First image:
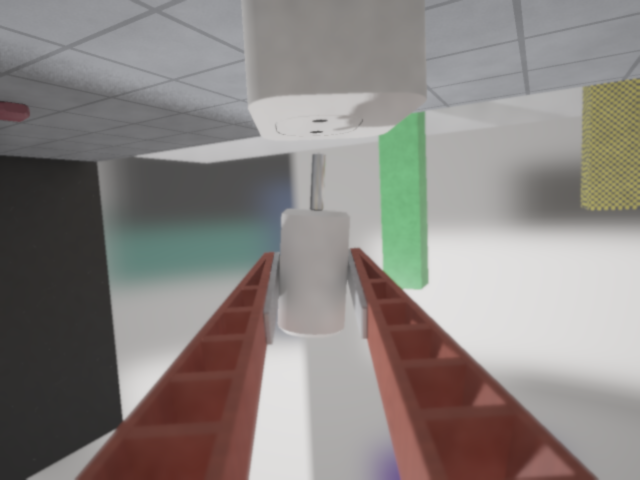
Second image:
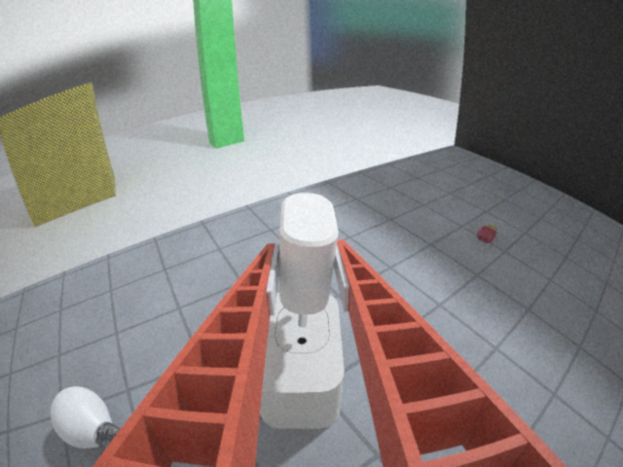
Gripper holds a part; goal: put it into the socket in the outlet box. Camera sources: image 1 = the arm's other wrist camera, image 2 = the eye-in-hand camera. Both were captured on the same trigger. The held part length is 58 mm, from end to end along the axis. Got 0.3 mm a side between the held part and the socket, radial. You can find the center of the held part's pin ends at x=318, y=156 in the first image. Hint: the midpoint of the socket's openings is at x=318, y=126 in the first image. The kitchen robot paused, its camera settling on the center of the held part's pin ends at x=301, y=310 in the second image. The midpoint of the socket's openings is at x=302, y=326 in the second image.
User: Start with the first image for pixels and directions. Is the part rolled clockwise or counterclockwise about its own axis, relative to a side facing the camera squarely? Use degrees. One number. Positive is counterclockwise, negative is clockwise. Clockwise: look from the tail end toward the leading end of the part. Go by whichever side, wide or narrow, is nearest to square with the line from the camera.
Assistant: -0.9
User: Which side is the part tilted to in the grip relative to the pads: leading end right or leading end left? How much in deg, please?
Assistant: 5.6° right
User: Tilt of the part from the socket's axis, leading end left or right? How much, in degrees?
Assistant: 5.4° right
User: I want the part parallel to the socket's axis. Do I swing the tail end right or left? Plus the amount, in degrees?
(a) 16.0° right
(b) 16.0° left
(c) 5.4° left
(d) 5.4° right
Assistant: d
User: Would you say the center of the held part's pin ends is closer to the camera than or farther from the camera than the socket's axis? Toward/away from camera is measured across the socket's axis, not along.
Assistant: Farther
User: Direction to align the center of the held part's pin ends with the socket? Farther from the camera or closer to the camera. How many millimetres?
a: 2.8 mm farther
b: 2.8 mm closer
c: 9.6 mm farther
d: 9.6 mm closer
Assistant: b
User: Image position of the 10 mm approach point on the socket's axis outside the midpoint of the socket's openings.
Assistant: x=319, y=157
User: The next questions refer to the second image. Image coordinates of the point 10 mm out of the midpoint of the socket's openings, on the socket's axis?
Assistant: x=301, y=314
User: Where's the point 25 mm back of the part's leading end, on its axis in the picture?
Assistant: x=304, y=274
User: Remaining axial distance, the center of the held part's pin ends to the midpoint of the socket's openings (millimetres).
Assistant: 9.6 mm
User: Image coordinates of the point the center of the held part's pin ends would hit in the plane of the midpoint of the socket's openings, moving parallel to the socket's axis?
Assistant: x=302, y=322
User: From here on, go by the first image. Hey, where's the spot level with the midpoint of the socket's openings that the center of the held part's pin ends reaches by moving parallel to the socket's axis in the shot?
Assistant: x=317, y=128
